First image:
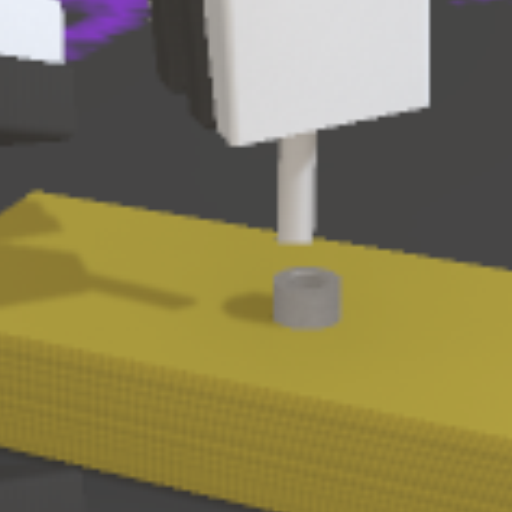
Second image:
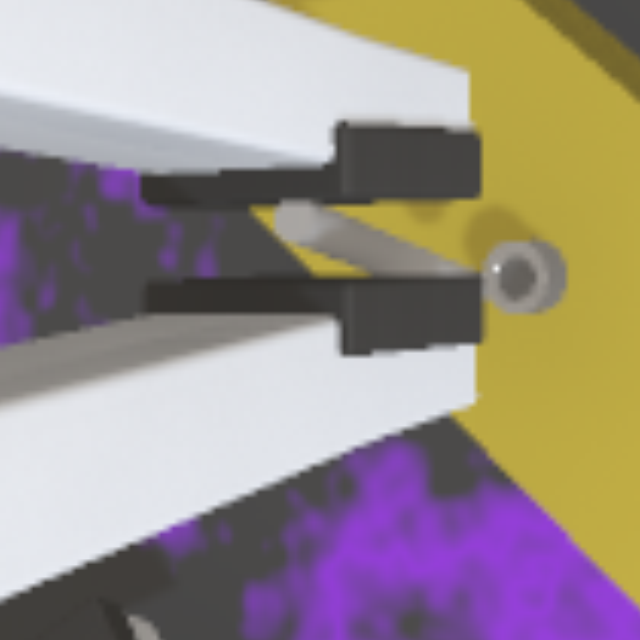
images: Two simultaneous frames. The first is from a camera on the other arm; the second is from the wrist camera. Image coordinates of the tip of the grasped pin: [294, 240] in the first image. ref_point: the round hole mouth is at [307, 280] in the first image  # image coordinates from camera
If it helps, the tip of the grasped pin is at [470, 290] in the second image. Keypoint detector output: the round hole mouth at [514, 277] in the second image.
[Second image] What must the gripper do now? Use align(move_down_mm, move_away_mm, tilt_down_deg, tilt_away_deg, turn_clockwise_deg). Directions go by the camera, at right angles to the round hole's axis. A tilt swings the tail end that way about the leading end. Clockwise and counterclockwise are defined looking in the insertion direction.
align(-1.1, -2.2, 12, 6, 0)
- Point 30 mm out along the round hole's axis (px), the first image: [313, 39]
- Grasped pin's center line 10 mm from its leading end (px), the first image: [297, 156]
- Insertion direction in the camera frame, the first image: [0.03, 0.90, 0.43]
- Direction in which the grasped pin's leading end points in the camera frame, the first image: [0.00, 0.98, 0.21]
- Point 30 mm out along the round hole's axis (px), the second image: [357, 287]
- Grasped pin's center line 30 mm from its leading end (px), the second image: [328, 232]
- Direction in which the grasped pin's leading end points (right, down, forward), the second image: [0.43, 0.20, 0.88]
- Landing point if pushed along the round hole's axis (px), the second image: [498, 288]
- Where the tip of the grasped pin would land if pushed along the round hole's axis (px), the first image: [293, 286]
